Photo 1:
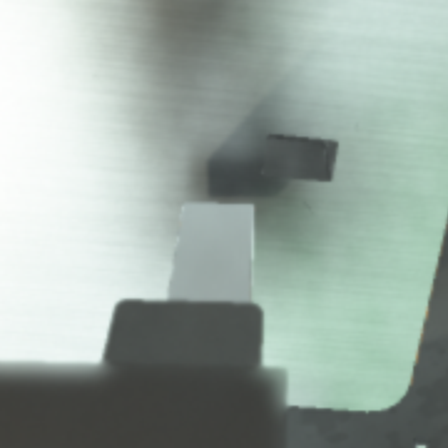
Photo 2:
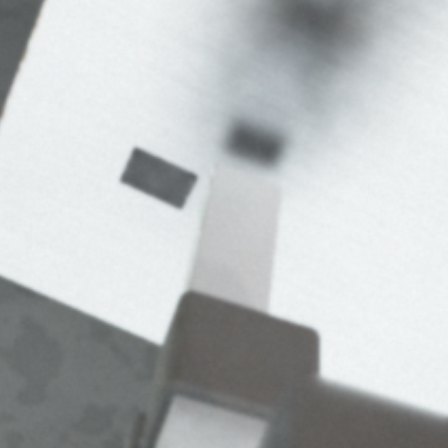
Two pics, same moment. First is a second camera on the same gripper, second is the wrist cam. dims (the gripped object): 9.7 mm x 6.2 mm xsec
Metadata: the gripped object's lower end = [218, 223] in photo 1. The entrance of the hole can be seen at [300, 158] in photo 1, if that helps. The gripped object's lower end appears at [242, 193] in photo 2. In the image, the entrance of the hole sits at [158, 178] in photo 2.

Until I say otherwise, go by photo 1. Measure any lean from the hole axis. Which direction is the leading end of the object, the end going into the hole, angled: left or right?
right

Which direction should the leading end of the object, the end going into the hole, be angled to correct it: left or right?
left

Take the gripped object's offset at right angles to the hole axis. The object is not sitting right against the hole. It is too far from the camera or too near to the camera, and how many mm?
Too far from the camera, by 5.4 mm.

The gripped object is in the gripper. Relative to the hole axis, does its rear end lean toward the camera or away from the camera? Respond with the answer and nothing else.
Toward

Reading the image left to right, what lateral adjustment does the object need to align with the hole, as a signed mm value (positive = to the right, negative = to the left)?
+11.9 mm

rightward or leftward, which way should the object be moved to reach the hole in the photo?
rightward
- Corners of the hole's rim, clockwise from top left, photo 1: [267, 133], [339, 140], [332, 182], [261, 175]
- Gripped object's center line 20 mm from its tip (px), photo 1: [211, 295]
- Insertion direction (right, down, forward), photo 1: [-0.06, -0.53, 0.85]
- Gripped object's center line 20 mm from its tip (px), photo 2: [228, 275]
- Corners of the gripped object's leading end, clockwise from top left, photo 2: [214, 162], [283, 186], [269, 222], [201, 200]
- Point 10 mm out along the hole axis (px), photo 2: [145, 211]
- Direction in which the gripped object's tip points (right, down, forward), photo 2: [0.03, -0.57, 0.82]
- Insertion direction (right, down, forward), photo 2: [0.06, -0.53, 0.85]
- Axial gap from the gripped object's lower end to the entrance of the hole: 0.77 cm
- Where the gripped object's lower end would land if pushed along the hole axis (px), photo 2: [248, 168]
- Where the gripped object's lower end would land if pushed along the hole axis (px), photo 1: [218, 198]

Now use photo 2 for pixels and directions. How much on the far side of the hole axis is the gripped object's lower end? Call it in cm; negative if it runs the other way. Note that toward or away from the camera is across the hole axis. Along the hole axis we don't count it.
-0.61

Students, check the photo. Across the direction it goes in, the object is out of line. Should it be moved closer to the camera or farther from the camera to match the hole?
Farther

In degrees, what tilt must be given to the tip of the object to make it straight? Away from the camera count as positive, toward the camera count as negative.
+2°
